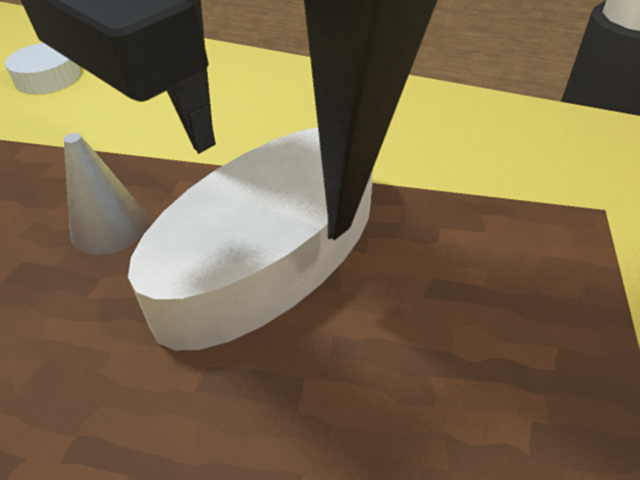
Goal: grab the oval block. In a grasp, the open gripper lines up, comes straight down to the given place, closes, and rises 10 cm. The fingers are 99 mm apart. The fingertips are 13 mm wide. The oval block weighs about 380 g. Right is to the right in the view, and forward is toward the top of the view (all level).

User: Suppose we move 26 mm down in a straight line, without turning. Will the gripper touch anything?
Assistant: No.
